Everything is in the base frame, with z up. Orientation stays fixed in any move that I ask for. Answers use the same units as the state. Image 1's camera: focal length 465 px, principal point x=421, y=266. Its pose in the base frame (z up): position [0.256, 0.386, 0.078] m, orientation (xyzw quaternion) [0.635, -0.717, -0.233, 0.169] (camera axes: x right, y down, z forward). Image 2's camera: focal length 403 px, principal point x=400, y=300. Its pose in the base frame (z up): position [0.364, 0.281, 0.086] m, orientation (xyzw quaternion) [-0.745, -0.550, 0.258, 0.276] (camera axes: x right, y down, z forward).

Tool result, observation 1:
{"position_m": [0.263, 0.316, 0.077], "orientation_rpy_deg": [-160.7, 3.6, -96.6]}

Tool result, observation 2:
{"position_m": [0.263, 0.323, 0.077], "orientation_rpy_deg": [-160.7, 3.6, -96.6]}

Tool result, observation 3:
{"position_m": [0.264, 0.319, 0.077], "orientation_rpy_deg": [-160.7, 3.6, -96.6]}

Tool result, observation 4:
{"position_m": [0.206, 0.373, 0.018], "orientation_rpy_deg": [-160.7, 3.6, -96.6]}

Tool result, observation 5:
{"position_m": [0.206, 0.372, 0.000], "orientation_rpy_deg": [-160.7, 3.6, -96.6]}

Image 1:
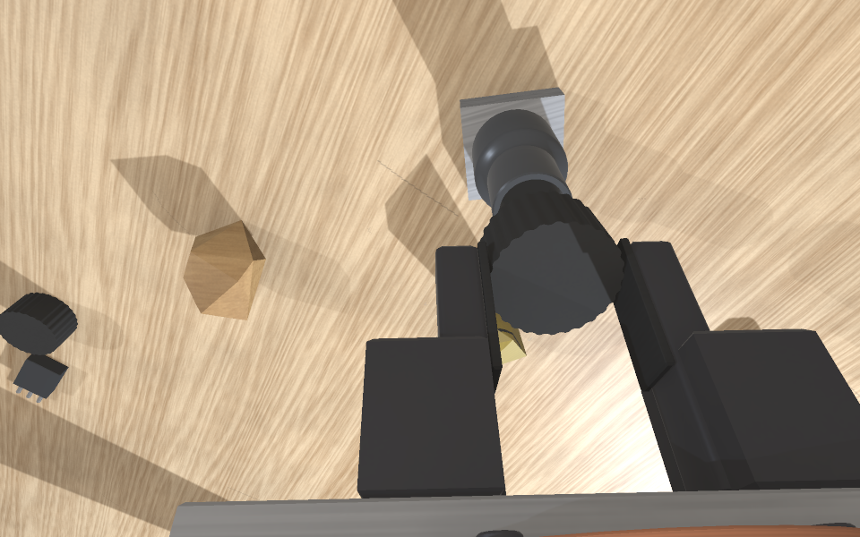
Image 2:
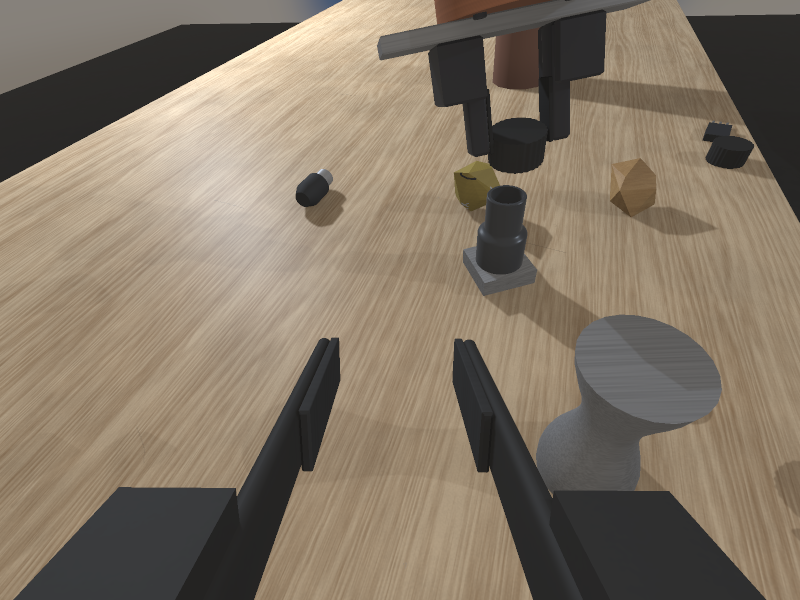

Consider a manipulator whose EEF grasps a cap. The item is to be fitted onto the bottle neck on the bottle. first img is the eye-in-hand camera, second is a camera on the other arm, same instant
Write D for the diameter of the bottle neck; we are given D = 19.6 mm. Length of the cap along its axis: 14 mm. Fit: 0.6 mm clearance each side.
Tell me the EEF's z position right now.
0.000 m

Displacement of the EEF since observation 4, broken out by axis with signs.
[0.000, -0.001, -0.018]

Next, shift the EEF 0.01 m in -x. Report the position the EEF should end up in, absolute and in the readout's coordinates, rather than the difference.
[0.196, 0.372, 0.000]
